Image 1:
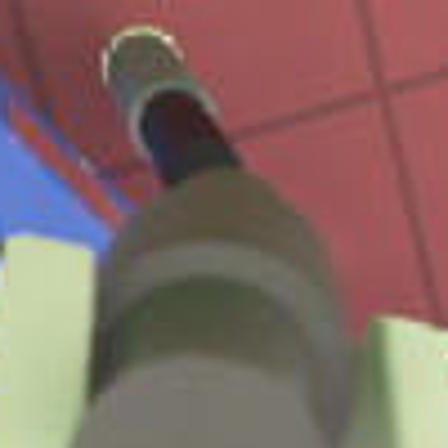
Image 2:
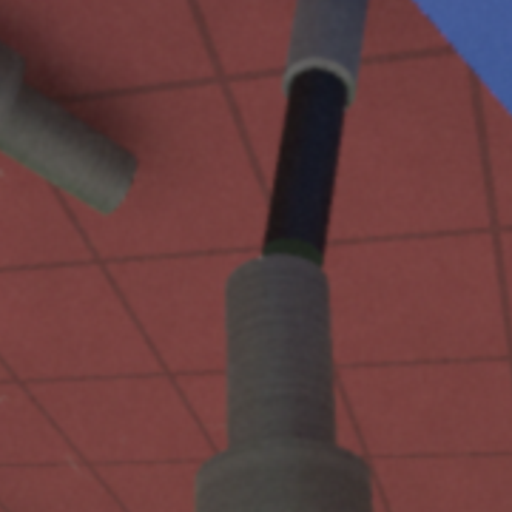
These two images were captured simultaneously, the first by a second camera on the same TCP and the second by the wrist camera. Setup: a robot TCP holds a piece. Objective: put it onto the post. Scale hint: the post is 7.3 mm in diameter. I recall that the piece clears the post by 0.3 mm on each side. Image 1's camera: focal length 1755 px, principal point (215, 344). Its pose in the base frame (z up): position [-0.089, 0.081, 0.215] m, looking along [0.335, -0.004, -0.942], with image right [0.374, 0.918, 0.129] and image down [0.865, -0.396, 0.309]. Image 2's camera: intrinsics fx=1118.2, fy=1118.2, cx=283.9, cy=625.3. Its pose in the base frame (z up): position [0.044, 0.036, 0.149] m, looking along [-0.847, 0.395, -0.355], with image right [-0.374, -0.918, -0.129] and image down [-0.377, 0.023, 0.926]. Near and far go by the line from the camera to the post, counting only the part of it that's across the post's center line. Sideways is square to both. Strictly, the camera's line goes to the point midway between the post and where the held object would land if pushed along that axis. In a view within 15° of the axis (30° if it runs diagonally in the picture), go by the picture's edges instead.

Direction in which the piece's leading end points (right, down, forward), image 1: [0.03, -0.28, 0.96]
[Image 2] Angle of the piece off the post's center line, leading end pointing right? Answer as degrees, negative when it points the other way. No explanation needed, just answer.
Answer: -9
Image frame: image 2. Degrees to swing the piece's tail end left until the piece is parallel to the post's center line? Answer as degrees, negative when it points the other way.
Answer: 9
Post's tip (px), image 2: (292, 260)
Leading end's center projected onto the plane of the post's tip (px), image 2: (284, 239)
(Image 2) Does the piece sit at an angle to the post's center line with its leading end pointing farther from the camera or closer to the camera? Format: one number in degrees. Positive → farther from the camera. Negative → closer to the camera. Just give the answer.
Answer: -1
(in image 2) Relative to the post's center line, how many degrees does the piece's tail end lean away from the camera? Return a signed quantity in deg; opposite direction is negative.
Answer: 1
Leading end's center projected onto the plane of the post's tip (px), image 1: (215, 215)
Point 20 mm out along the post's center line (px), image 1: (236, 236)
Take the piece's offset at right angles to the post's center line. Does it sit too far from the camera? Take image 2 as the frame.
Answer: No.
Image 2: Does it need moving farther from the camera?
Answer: Yes.
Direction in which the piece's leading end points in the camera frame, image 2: [-0.03, -0.95, 0.33]
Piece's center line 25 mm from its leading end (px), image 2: (283, 490)
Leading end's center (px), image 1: (224, 233)
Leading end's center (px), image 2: (277, 286)
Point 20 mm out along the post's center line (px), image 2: (269, 408)
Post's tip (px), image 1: (205, 179)
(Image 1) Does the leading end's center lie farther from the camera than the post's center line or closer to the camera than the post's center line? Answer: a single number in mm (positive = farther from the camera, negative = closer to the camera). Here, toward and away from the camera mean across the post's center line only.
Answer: 3.3
